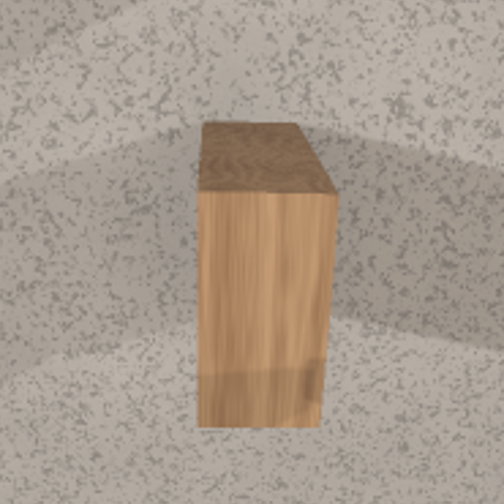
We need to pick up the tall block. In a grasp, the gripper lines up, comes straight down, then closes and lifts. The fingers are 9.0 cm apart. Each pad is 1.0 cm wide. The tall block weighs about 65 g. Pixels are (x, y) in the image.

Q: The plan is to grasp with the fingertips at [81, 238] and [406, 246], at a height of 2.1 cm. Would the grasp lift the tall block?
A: Yes
